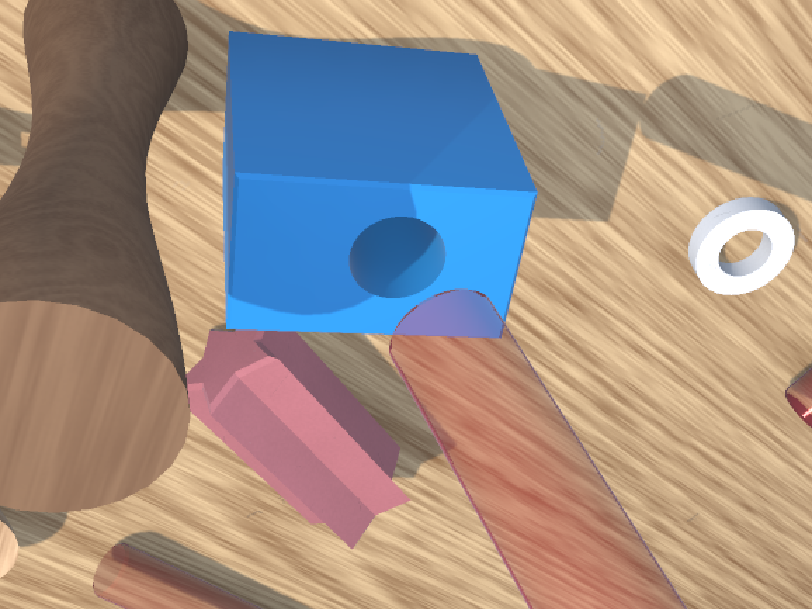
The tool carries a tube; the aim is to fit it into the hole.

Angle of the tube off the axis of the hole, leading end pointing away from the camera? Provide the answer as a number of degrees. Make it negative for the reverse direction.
-17

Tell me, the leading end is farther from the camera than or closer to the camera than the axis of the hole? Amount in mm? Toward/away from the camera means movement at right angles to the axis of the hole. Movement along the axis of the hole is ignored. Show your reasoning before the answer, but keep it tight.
Leading end at [438, 325], hole at [397, 258]
Gap along the axis ≈ 43.7 mm
Pushed straight in, it lands at [399, 175]
Its miss has a component of 80.0 px closer to the camera
Scale that way ≈ 4.7 px/mm
Offset = 80.0 / 4.7 = 17.0 mm
Answer: closer, 17.0 mm

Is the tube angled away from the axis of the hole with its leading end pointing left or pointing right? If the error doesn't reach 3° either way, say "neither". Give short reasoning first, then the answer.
Leading end at [438, 325]
30 mm back along its center line: [535, 488]
If it were straight, that would be at [476, 470]
The difference has a component of 54.8 px right
At about 7.75 px/mm, that's 54.8 / 7.75 = 7.1 mm
Its rear end leans asin(7.1 / 30) = 14° that way, so its leading end points left
Answer: left
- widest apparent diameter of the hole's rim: 98 px
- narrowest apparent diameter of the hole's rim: 80 px
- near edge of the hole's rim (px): [387, 218]
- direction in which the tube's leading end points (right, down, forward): [-0.43, -0.74, 0.51]
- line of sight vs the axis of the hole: 35°
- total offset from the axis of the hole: 17.5 mm
